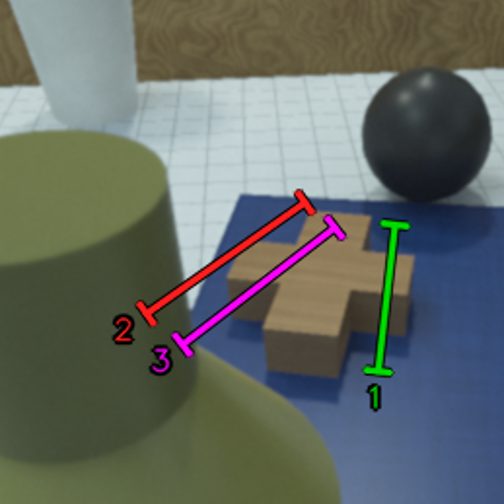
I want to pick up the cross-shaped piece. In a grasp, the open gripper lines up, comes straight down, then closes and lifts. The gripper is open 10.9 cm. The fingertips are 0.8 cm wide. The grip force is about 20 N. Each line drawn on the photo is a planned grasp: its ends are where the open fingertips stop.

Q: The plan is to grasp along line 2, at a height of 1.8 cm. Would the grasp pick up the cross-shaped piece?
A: No.
